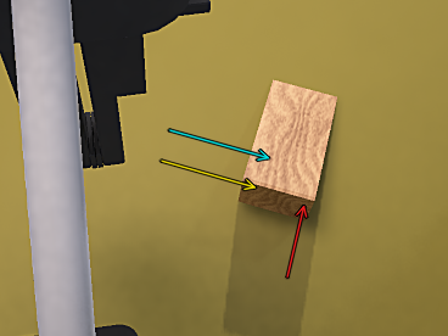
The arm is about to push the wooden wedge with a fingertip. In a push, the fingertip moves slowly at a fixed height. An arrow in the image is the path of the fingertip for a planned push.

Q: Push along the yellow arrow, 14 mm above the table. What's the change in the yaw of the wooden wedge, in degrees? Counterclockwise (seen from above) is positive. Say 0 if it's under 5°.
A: 23
